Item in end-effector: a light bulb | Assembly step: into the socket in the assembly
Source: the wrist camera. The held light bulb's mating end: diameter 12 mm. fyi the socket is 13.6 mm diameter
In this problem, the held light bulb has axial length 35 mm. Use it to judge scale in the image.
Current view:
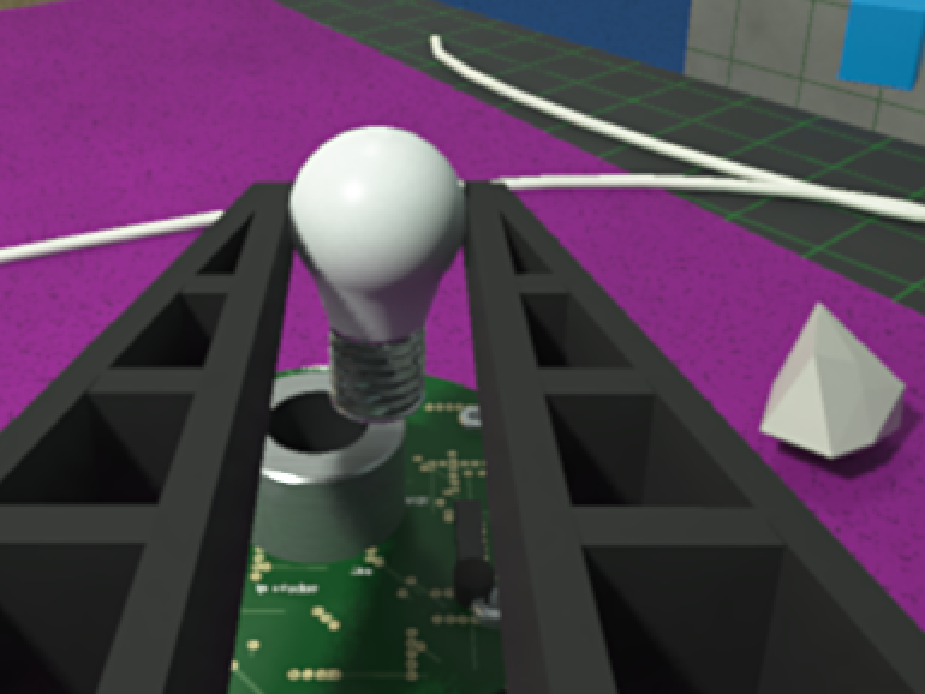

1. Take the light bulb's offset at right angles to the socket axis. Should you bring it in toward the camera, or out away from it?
Out away from it
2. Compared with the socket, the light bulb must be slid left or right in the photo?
Left
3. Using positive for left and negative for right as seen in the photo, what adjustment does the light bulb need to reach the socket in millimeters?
+8 mm
